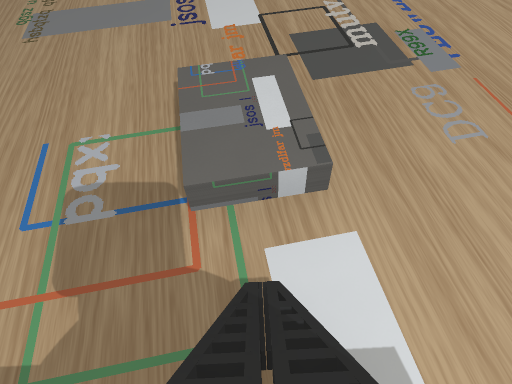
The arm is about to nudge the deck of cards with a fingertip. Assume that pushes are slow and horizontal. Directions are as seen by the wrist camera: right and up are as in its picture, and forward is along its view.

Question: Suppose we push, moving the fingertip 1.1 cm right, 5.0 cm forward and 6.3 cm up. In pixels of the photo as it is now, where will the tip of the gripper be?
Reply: (282, 133)

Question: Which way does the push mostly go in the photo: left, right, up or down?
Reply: up

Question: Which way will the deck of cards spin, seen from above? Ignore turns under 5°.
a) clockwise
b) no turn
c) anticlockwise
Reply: c

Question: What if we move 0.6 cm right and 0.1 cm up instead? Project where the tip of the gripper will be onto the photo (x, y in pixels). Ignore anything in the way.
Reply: (279, 287)

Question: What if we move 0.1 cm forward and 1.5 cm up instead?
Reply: (262, 245)

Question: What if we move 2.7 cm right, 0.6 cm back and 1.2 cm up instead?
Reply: (345, 257)
